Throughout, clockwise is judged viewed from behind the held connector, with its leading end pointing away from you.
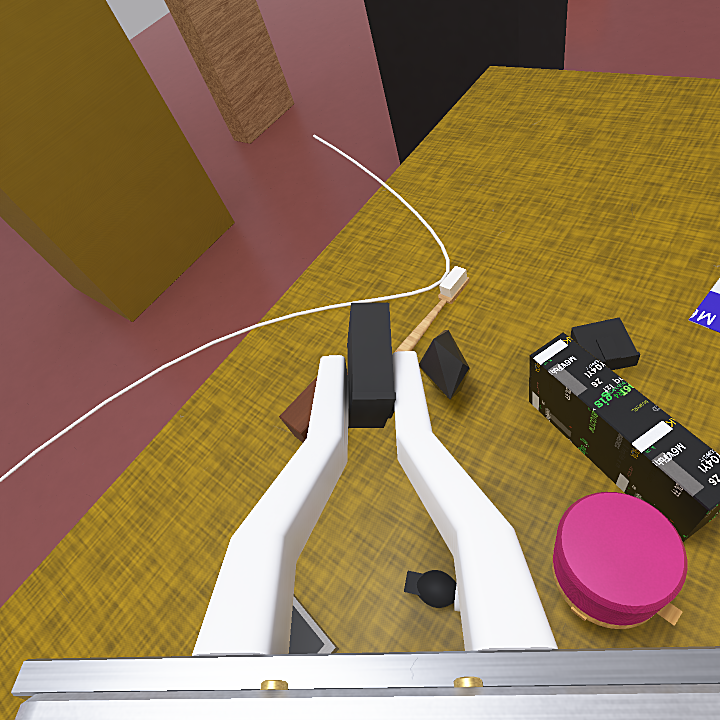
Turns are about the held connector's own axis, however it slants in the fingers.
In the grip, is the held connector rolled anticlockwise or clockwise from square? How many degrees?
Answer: 8° clockwise
